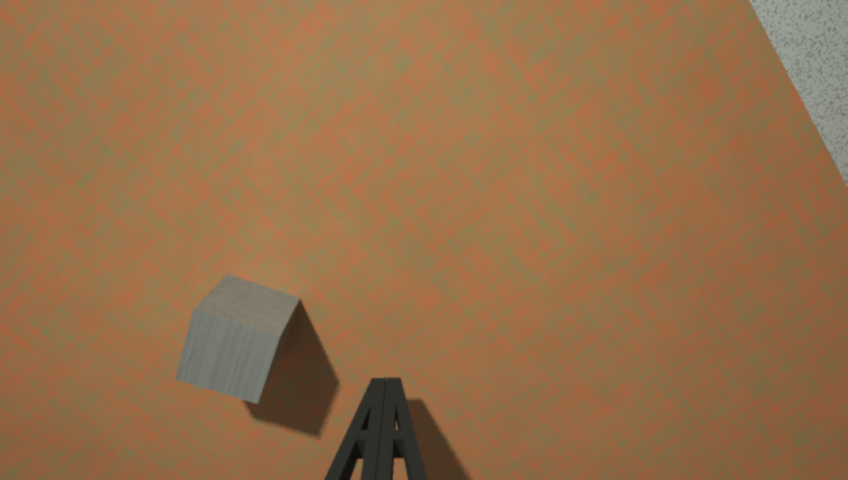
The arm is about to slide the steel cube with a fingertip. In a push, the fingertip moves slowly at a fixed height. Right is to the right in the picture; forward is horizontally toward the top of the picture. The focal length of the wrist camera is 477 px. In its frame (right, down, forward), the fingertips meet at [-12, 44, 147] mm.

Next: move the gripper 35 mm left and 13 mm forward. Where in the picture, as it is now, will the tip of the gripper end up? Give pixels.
[268, 346]

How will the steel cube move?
It slides along with almost no turn.

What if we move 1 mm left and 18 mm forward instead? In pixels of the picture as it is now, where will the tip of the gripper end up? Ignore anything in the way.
[381, 333]
